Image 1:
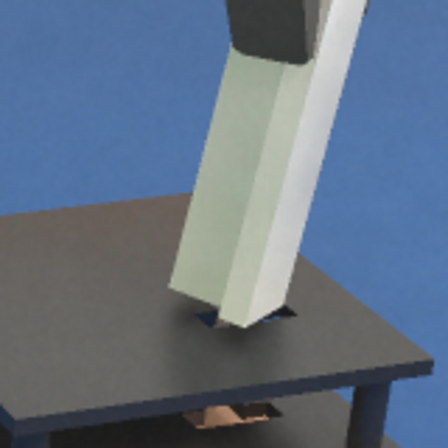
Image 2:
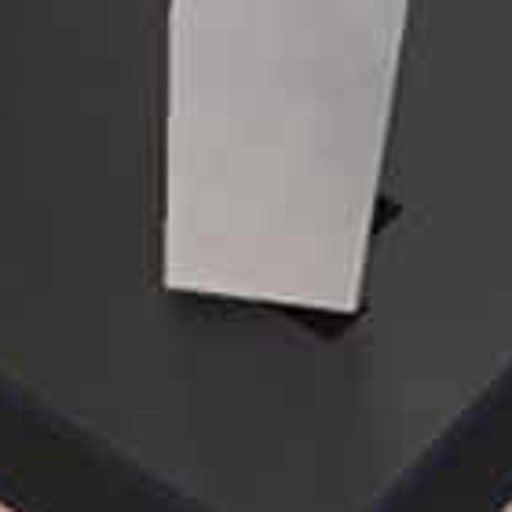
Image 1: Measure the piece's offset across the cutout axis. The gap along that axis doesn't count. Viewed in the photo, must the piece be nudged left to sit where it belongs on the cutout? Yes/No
No
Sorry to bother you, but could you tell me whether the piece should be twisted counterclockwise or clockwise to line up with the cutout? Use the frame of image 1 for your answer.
Clockwise
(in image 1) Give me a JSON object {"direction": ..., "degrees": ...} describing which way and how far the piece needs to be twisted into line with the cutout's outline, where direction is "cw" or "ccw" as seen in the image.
{"direction": "cw", "degrees": 35.7}
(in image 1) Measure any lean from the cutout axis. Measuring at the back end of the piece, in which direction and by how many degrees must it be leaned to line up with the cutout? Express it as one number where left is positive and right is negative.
+7.0°
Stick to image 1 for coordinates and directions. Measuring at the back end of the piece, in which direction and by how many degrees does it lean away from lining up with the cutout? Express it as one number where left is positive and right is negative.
-7.0°
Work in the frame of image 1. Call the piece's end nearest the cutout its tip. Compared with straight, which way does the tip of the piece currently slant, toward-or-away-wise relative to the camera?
Toward the camera
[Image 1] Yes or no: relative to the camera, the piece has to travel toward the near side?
No
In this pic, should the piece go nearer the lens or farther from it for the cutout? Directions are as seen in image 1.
Farther
